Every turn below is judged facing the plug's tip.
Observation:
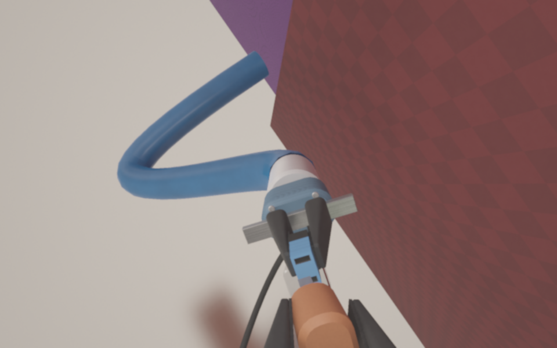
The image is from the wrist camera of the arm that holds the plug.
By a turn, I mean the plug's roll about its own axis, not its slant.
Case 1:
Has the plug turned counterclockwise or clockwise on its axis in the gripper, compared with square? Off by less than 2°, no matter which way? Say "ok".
clockwise
